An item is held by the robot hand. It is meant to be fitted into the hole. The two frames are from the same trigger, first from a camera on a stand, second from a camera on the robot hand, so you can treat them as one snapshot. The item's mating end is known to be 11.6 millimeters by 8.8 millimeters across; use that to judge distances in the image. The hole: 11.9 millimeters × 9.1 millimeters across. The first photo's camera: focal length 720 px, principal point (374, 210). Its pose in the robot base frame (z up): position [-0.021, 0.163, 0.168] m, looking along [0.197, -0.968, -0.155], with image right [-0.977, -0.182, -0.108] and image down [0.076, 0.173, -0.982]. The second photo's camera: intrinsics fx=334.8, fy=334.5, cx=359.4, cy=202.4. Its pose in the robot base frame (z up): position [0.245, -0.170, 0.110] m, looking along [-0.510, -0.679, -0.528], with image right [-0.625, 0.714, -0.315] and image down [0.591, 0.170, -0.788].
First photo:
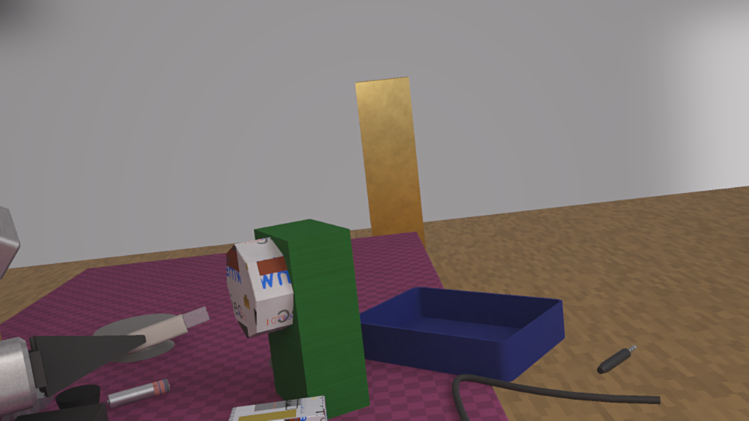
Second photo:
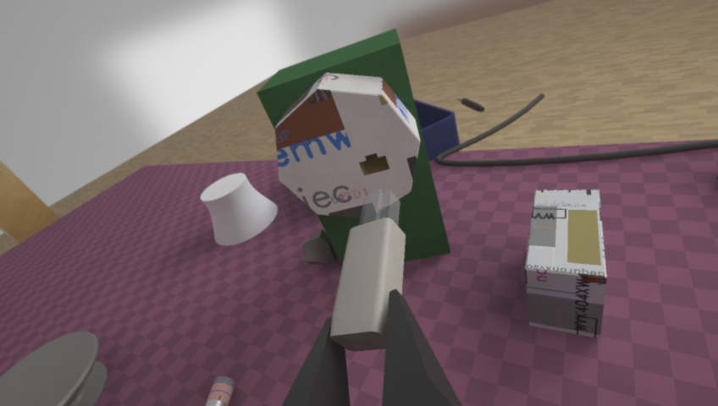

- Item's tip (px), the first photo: (208, 314)
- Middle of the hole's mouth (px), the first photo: (246, 303)
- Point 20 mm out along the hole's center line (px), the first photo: (216, 309)
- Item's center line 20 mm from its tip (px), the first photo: (177, 326)
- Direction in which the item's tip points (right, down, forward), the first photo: [0.91, -0.32, 0.26]
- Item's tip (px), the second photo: (381, 200)
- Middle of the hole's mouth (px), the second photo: (374, 165)
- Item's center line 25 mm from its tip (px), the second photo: (374, 257)
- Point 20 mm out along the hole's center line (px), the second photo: (373, 190)
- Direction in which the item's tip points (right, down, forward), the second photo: [0.14, -0.73, 0.67]
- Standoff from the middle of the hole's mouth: 26.5 mm
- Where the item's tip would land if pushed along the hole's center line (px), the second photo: (381, 165)
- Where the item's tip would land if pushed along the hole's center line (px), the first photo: (248, 305)

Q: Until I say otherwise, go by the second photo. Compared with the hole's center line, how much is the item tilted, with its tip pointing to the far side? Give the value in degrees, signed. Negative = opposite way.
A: -12.8

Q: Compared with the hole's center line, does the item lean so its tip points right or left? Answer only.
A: Right

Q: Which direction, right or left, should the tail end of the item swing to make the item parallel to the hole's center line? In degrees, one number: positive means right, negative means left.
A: +5.8

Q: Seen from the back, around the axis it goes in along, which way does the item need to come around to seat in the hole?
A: Clockwise

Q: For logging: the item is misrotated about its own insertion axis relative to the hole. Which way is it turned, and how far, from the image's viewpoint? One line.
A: counterclockwise 14.4 degrees

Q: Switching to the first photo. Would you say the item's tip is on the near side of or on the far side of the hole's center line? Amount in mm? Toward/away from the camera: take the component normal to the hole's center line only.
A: 2.7 mm to the near side

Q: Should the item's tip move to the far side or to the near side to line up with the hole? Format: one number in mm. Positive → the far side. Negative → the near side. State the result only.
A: +2.7

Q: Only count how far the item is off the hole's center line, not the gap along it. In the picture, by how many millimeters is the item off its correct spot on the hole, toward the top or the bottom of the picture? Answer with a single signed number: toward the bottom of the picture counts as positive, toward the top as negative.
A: +1.5 mm

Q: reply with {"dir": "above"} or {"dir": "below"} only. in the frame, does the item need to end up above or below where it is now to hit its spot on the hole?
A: {"dir": "above"}
